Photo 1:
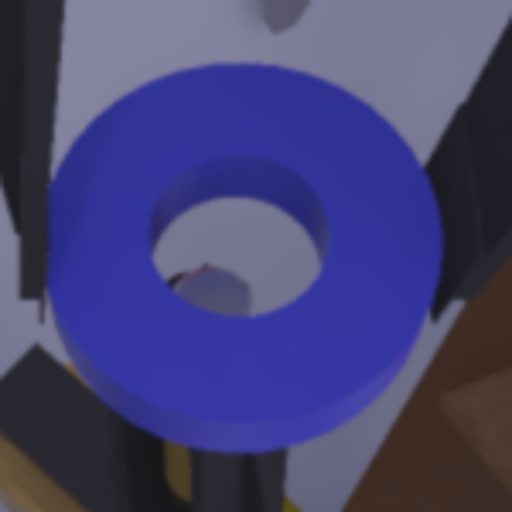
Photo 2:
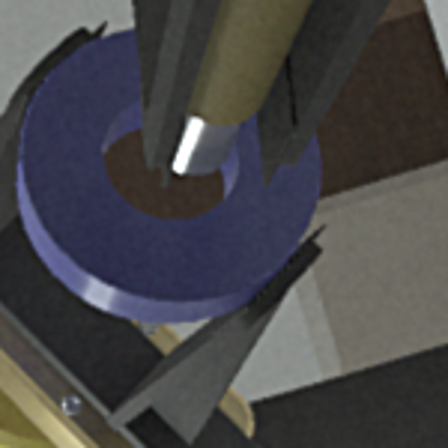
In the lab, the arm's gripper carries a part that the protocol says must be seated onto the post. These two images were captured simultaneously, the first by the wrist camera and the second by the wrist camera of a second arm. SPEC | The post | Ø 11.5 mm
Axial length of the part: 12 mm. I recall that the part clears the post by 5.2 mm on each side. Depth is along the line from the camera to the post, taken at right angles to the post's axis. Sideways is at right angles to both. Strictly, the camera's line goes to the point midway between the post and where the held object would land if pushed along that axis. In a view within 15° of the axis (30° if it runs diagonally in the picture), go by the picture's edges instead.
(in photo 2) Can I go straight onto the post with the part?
Yes. It's lined up and straight, so push it straight on.
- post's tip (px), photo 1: (212, 303)
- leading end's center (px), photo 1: (235, 273)
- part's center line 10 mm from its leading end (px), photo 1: (237, 240)
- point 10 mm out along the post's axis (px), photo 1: (213, 273)
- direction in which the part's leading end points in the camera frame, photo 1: [0.09, 0.39, 0.92]
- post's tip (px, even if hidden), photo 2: (193, 142)
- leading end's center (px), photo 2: (170, 156)
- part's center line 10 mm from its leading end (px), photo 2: (162, 180)
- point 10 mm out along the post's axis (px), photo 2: (183, 167)
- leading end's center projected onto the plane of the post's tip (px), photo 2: (179, 131)
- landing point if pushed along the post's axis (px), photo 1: (232, 302)
